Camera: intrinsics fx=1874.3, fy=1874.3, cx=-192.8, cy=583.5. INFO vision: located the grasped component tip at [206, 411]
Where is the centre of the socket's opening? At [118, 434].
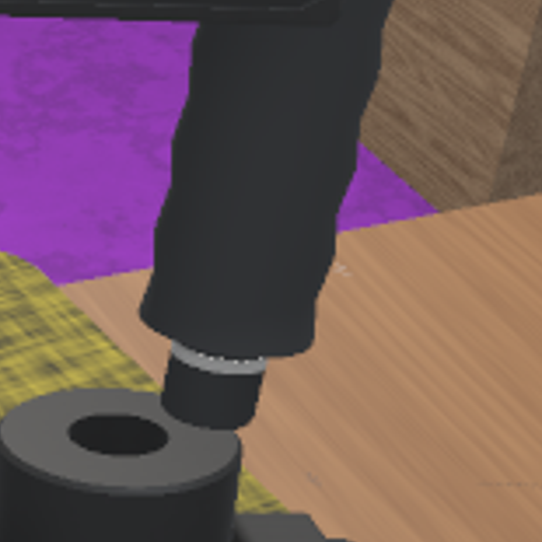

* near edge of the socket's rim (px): [114, 455]
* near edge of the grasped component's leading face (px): [205, 429]
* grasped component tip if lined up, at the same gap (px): [121, 396]
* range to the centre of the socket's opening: 13.2 cm
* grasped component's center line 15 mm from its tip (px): [254, 195]

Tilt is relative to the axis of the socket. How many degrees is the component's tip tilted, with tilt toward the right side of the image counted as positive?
-5.6°

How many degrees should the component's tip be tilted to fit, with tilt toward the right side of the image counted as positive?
5.6°

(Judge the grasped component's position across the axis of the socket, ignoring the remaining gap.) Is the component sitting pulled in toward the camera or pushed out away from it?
Pulled in toward the camera, 1.4 mm.

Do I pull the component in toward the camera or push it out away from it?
Push it out away from the camera, 1.4 mm.
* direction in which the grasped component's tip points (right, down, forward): [-0.10, 0.87, 0.48]
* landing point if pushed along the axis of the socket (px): [201, 450]
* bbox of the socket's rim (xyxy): [67, 413, 169, 456]
